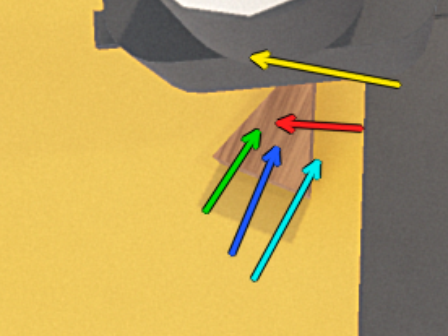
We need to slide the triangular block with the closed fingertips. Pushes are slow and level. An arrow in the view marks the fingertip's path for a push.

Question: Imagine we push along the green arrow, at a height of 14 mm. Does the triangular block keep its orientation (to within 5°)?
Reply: No
